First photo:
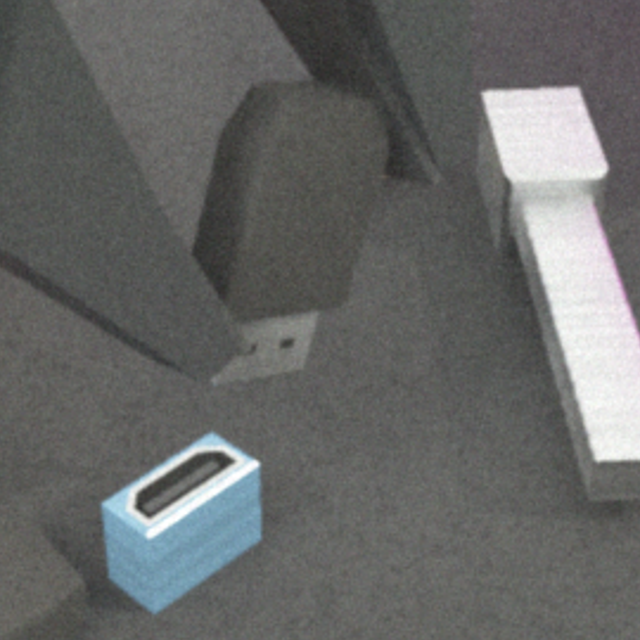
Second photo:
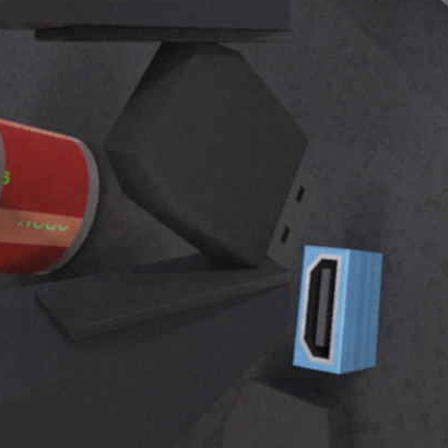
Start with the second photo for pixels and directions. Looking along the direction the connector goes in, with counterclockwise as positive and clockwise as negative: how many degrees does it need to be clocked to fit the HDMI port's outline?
4.2°
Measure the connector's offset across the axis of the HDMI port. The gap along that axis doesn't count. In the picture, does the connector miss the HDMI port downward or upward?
It misses upward in the picture.
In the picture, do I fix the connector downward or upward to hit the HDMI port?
Fix it downward in the picture.
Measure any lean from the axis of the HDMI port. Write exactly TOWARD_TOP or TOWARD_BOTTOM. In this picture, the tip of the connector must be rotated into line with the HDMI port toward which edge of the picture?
TOWARD_TOP
